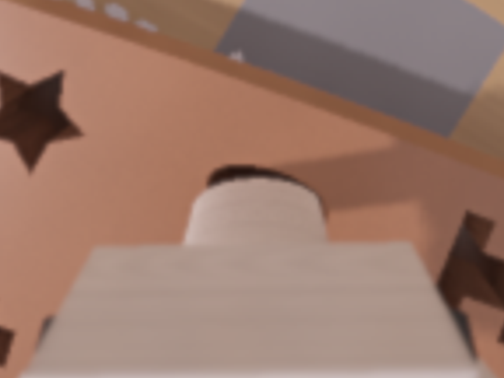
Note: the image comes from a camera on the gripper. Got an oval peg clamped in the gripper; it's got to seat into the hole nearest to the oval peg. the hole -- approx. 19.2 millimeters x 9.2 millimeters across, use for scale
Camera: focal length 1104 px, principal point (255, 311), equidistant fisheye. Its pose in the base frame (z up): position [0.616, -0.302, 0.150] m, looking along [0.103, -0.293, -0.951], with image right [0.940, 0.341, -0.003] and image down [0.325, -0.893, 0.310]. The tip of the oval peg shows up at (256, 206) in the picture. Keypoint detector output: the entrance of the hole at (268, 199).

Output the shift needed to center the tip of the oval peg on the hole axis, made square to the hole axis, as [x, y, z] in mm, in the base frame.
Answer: [1.8, -0.1, 0.0]
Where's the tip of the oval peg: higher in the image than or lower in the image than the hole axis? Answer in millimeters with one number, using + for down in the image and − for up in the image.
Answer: -0.7
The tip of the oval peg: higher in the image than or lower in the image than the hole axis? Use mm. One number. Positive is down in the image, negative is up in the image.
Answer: -0.7
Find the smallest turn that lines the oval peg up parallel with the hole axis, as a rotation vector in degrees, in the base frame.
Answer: [0, 0, 0]
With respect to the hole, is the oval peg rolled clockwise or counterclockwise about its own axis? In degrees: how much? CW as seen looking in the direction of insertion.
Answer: counterclockwise, 21°
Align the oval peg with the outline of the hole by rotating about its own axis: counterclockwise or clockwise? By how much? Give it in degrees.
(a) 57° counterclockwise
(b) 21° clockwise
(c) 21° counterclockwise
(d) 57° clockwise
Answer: b
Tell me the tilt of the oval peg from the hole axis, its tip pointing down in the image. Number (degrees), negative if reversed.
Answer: 0
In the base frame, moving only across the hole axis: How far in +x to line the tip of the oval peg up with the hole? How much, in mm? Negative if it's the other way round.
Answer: 1.8
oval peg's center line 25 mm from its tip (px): (256, 251)
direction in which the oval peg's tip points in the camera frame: [0.00, -0.31, 0.95]
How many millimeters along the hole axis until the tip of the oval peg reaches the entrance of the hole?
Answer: Can't tell exactly from nearly end-on: roughly 0 to 16 mm. A look from the side would settle it.
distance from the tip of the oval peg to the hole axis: 1.8 mm
